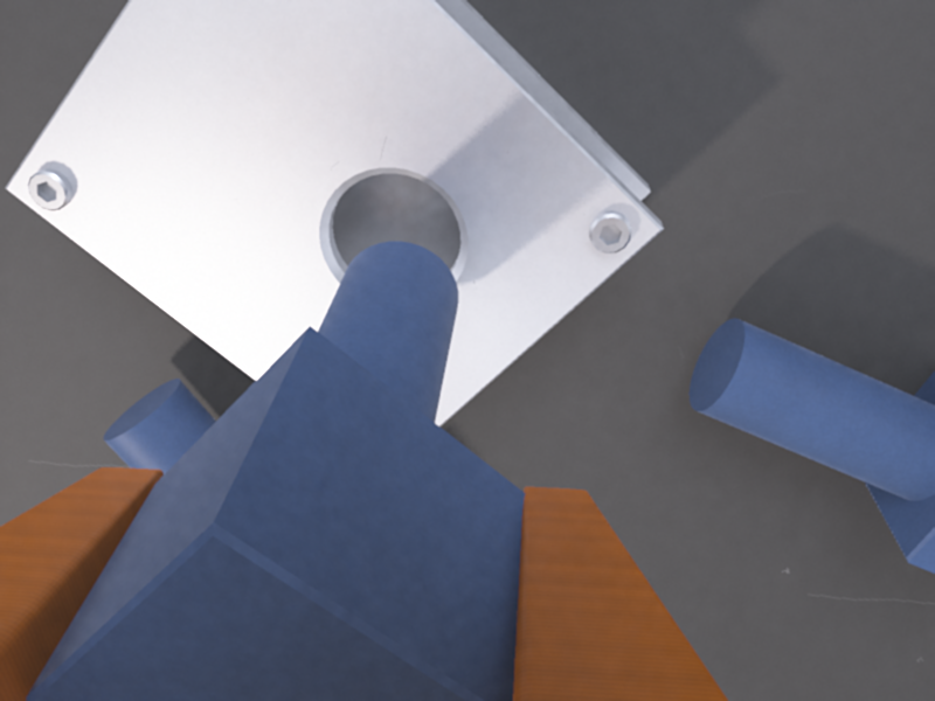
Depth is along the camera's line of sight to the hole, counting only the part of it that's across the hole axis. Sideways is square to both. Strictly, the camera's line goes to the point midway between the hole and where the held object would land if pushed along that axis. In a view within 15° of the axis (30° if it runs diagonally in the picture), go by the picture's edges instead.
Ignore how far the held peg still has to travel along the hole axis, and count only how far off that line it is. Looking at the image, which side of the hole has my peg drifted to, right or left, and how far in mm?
Right, 3.9 mm
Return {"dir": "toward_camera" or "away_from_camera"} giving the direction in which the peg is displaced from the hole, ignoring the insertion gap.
{"dir": "away_from_camera"}
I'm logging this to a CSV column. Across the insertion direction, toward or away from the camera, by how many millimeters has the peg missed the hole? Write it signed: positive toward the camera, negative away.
-3.6
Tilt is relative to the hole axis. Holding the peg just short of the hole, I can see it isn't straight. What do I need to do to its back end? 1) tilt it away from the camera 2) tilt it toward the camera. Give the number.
2
